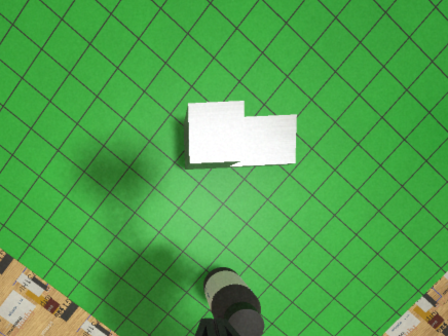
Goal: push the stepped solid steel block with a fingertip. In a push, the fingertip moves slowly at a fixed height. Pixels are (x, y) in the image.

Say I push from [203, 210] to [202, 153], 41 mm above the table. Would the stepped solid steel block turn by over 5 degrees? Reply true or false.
true
